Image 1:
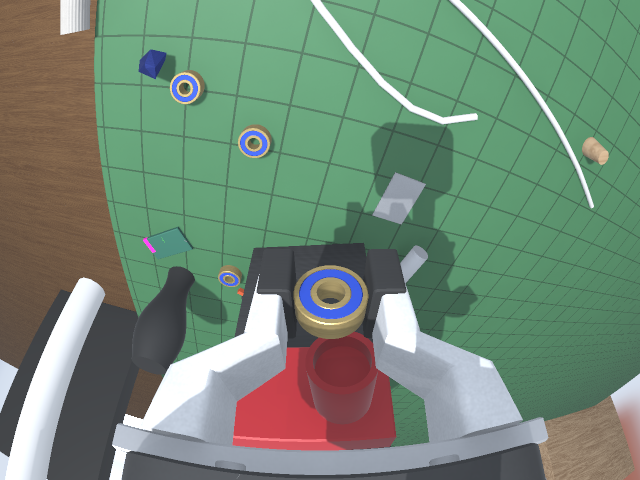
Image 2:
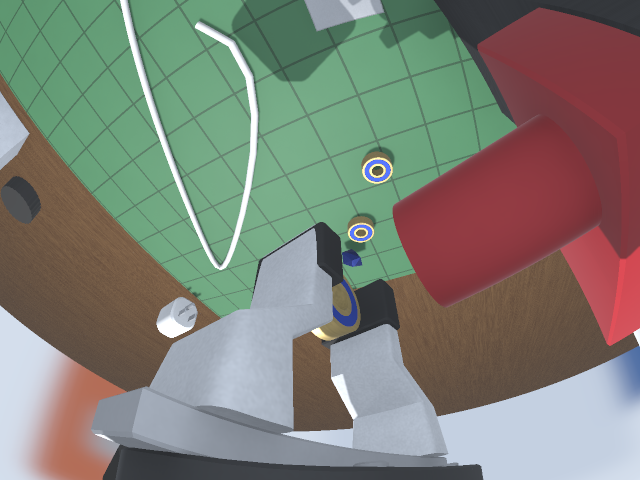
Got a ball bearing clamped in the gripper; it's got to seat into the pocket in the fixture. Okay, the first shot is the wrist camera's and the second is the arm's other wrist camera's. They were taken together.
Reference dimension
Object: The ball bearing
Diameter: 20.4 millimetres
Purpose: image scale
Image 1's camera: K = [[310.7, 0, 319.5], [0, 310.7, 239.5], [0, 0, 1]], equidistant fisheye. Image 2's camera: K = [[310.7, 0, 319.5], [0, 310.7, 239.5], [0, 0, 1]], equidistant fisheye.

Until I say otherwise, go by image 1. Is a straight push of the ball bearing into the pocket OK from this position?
No. Tilt the ball bearing's tail end 4 deg left and 2 deg to the far side, pivoting on its leading end. Move the ball bearing 3.3 mm right and 2.8 mm to the near side. Then push it straight in.
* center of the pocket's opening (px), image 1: [342, 360]
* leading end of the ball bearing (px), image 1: [330, 308]
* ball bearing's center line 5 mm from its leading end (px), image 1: [330, 298]
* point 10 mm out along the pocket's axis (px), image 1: [342, 346]
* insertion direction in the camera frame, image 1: [0.06, 0.76, 0.64]
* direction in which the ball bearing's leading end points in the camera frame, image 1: [0.00, 0.74, 0.68]
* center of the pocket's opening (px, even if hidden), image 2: [424, 253]
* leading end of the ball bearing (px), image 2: [340, 297]
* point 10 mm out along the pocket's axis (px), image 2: [388, 272]
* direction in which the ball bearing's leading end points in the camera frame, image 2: [0.78, -0.46, -0.43]
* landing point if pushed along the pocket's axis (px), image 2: [428, 252]
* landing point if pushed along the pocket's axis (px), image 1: [333, 354]
